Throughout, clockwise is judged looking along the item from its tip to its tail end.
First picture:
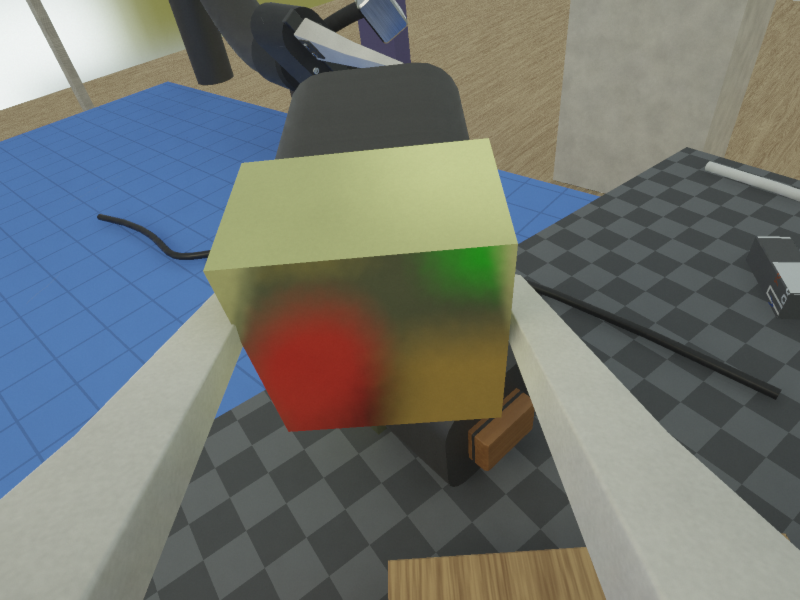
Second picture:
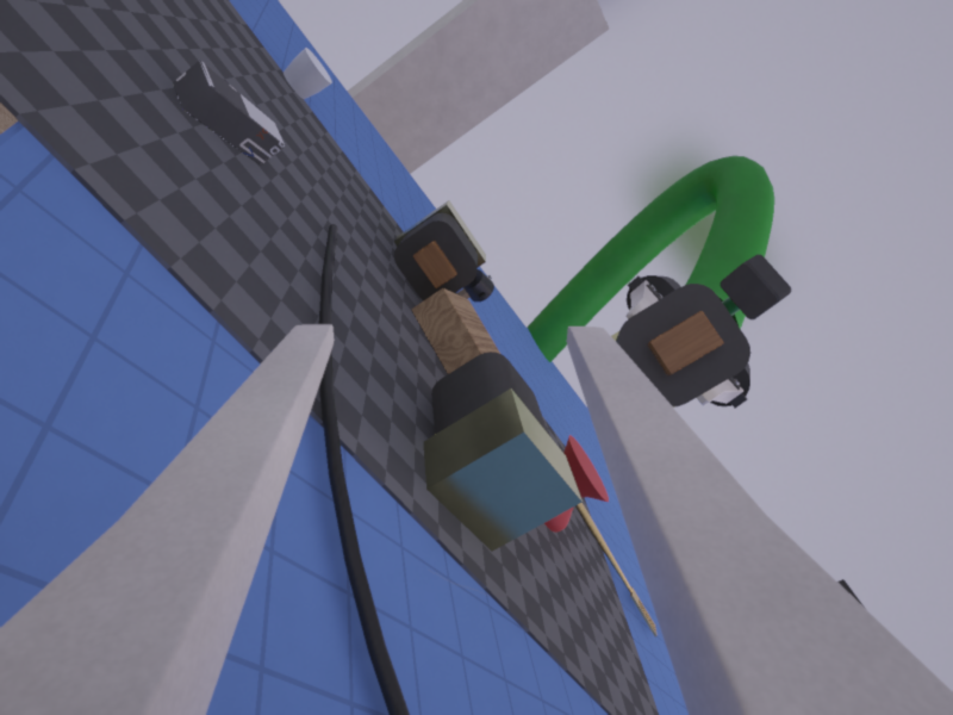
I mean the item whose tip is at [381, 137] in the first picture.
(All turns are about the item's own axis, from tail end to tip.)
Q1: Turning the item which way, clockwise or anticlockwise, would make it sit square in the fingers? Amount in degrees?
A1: 8° anticlockwise
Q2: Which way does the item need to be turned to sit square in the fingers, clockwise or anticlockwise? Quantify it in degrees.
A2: 8° anticlockwise
